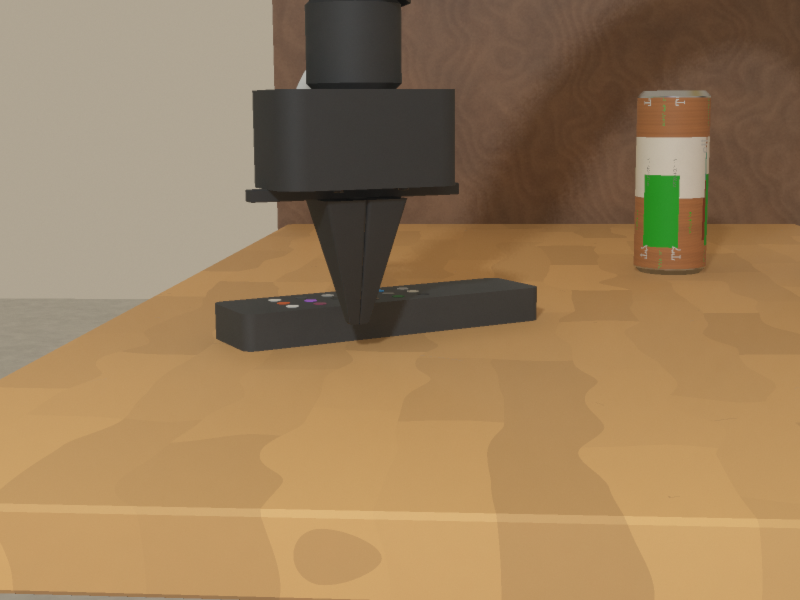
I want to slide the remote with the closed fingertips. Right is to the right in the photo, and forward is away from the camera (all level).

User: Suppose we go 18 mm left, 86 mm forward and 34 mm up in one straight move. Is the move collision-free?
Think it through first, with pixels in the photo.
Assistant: Path of the gripper's tip: (357, 323) to (331, 239)
Height above the table: 15 mm to 49 mm
Nothing is in the way.
Answer: Yes.
